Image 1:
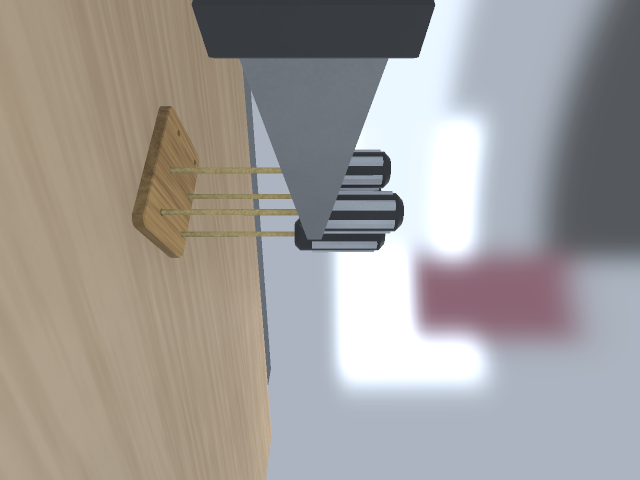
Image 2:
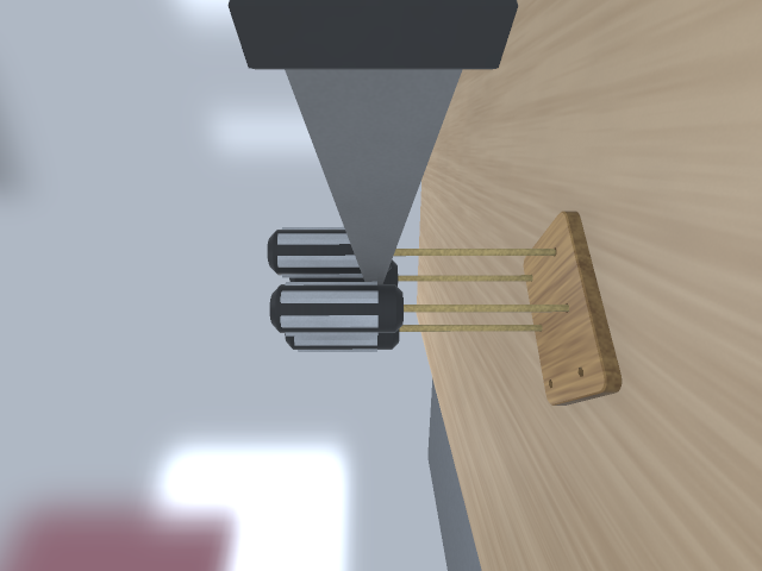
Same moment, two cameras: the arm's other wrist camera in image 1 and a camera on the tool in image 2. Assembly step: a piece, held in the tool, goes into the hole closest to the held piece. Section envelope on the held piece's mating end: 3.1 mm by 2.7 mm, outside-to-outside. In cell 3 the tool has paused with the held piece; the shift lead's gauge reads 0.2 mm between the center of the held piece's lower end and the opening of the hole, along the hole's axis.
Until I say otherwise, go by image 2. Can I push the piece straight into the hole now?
Yes. It's lined up and straight, so push it straight in.
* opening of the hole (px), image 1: (161, 212)
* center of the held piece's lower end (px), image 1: (162, 212)
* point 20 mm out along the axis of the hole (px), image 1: (201, 212)
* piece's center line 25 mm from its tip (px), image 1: (211, 212)
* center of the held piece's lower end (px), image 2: (554, 252)
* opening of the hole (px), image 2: (554, 252)
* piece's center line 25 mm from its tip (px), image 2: (496, 252)
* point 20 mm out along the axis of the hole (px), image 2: (508, 252)
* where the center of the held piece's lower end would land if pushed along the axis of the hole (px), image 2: (554, 252)
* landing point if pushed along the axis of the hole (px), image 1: (161, 212)
